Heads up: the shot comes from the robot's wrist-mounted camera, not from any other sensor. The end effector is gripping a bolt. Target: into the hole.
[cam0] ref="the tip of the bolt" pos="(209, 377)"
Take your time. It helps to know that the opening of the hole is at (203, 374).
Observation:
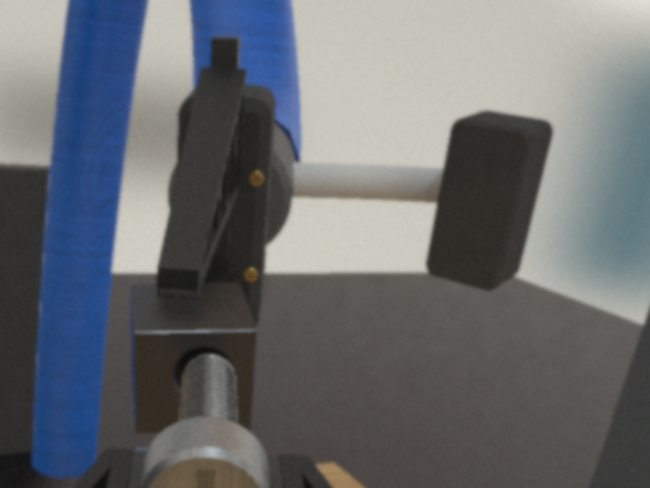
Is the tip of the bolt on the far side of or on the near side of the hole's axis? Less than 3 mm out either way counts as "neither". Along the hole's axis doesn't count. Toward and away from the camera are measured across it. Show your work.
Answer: Leading end at (209, 377), hole at (203, 374)
Gap along the axis ≈ 10.4 mm
Pushed straight in, it lands at (204, 357)
Its miss has a component of 15.9 px to the near side
Scale that way ≈ 3.93 px/mm
Offset = 15.9 / 3.93 = 4.0 mm
Answer: near side
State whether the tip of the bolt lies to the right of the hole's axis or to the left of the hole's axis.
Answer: right
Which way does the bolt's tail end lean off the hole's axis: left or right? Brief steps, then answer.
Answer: Leading end at (209, 377)
30 mm back along its center line: (206, 447)
If it were straight, that would be at (225, 447)
The difference has a component of 18.6 px left
At about 5.27 px/mm, that's 18.6 / 5.27 = 3.5 mm
Its tail end leans asin(3.5 / 30) = 7° that way, so its leading end points right
Answer: left
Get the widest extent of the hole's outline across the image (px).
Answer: 56 px
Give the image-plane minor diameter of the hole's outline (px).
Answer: 50 px
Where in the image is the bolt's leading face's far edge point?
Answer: (214, 400)
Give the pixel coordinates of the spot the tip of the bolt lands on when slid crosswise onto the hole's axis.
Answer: (208, 395)
